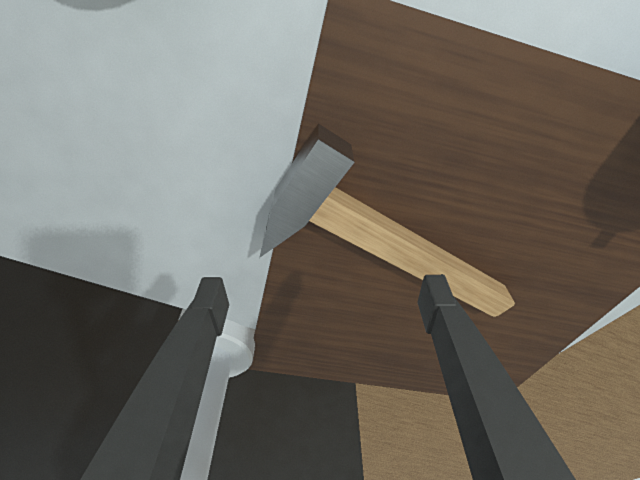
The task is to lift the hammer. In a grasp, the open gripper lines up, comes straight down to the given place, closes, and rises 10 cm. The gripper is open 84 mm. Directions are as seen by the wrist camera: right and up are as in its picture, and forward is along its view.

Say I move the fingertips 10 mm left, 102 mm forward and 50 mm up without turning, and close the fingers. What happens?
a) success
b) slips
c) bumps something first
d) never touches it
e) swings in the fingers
a

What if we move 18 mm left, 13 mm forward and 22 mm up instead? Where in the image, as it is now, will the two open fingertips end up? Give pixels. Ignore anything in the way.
(195, 241) and (373, 238)

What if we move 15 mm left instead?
(192, 291) and (385, 289)
